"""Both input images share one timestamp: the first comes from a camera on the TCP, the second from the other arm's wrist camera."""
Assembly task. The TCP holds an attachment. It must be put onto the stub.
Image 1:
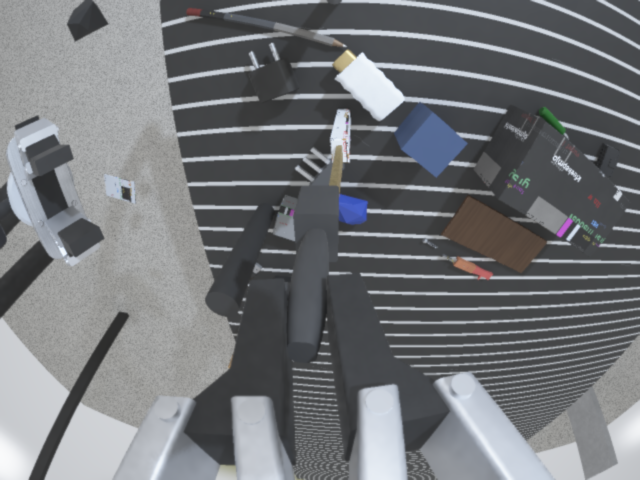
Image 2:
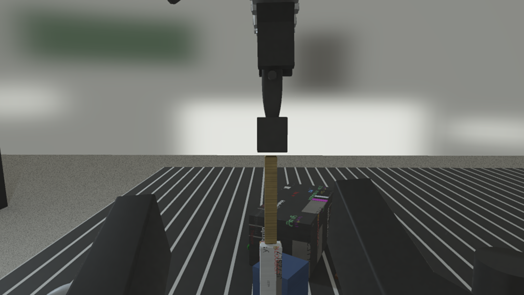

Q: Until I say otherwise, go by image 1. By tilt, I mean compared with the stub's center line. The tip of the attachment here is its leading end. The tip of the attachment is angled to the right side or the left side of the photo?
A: It is angled to the left side.
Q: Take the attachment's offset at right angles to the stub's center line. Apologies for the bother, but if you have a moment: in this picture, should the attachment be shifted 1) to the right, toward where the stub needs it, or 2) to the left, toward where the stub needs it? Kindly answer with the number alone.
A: 1
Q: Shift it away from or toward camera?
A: Toward
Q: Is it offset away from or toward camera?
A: Away
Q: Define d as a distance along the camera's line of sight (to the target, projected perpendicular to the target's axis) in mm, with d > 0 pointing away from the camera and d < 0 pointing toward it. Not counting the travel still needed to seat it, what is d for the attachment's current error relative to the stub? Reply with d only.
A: 1.7
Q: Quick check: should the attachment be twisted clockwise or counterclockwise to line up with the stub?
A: counterclockwise
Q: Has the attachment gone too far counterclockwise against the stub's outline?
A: No
